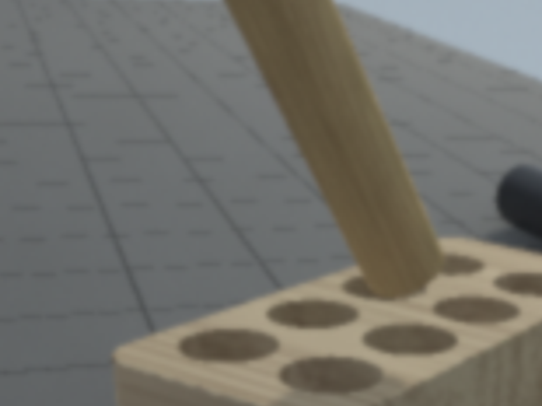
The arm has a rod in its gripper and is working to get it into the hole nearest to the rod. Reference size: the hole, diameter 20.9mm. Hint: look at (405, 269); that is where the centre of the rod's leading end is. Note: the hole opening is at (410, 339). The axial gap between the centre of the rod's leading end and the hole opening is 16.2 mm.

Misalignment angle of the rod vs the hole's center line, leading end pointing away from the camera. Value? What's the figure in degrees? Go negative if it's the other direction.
21
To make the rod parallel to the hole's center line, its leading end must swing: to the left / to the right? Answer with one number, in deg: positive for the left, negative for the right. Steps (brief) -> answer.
Leading end at (405, 269)
50 mm back along its center line: (308, 61)
If it were straight, that would be at (408, 21)
The difference has a component of 97.0 px to the left
At about 5.4 px/mm, that's 97.0 / 5.4 = 18.0 mm
Its back end leans asin(18.0 / 50) = 21° that way, so its leading end points to the right
Final answer: 21
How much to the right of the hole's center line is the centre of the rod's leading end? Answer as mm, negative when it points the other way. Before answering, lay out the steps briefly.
Leading end at (405, 269), hole at (410, 339)
Gap along the axis ≈ 16.2 mm
Pushed straight in, it lands at (404, 341)
Its miss has a component of 5.1 px to the left
Scale that way ≈ 4.65 px/mm
Offset = 5.1 / 4.65 = 1.1 mm
Final answer: -1.1
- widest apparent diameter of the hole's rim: 96 px
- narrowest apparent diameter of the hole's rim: 32 px
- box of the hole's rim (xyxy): [361, 323, 457, 356]
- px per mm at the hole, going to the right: 4.6
